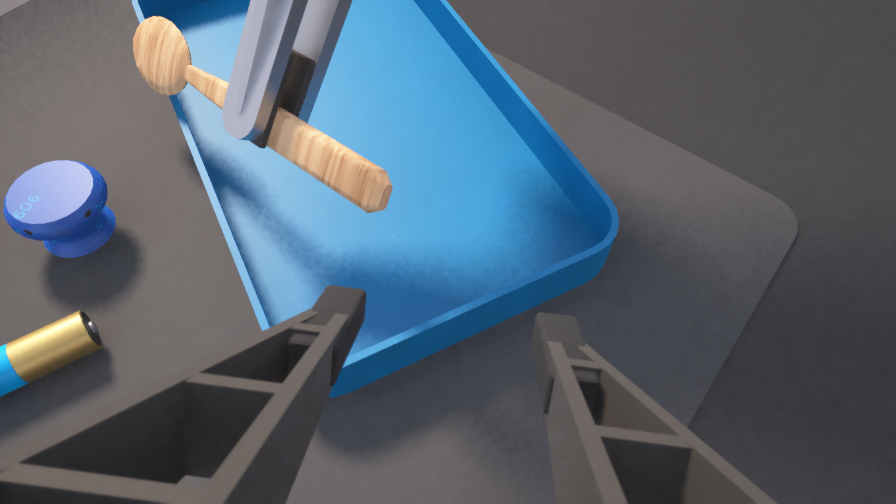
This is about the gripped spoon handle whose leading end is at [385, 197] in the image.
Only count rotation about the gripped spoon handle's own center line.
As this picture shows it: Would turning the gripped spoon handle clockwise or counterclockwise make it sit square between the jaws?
Clockwise
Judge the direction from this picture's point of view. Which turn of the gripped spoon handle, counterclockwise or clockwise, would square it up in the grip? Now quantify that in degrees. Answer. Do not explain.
Clockwise, 5°
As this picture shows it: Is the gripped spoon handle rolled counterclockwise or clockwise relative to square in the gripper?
Counterclockwise
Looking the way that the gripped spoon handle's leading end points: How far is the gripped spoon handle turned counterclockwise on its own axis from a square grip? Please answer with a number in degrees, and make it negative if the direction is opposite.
-5
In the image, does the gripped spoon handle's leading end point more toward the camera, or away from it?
Toward
